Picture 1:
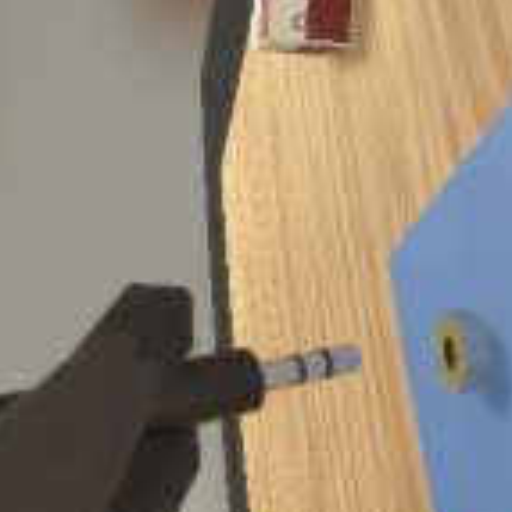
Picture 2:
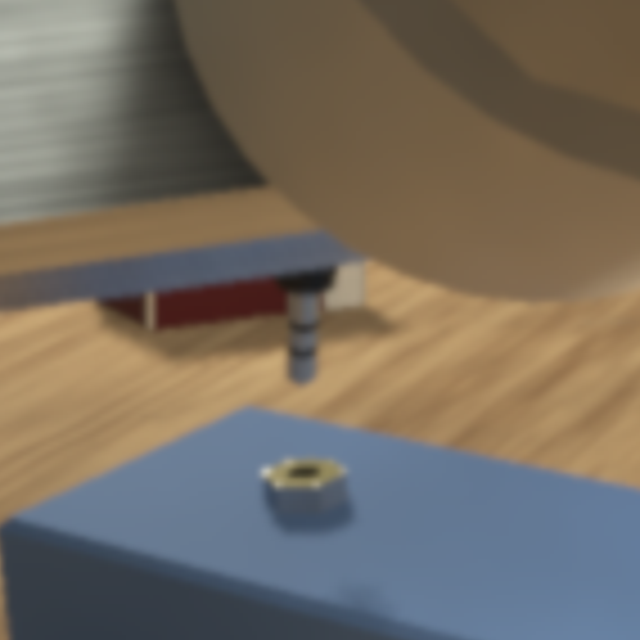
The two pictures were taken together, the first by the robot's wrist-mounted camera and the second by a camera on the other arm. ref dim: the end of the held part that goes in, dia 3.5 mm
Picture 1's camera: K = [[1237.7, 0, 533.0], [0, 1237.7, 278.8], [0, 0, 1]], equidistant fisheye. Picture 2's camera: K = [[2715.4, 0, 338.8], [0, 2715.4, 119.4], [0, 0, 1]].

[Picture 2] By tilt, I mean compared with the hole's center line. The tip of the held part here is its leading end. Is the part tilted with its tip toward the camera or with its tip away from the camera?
It's tilted 17° with its tip away from the camera.
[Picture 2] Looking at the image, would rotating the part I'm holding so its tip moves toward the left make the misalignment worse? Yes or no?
Yes
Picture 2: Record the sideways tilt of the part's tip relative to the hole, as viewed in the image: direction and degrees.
Left, 6°
